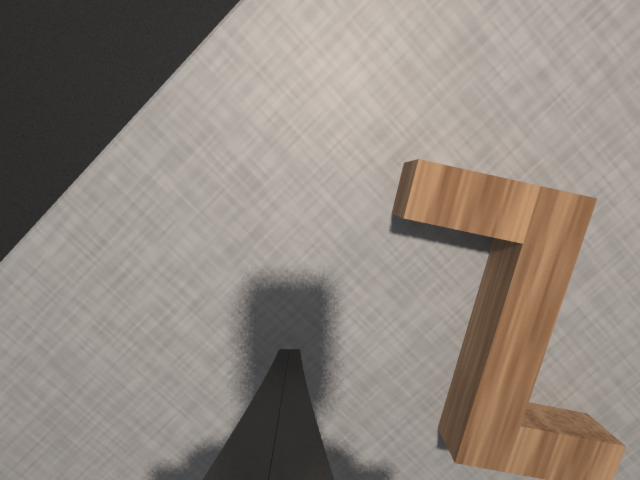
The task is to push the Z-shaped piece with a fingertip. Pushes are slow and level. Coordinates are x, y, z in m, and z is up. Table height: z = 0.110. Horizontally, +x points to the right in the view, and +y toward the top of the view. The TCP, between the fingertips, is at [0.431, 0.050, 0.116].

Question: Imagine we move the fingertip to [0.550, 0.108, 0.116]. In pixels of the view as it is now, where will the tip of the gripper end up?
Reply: [610, 206]

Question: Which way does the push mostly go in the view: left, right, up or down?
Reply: right

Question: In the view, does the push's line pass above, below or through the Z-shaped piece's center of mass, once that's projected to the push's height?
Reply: Above it

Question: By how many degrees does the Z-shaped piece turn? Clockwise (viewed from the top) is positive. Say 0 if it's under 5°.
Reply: 32

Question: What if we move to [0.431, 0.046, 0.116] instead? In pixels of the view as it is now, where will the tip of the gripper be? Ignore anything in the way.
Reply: [290, 364]

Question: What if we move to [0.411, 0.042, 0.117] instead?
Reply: [239, 375]

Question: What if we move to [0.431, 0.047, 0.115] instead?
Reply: [290, 361]
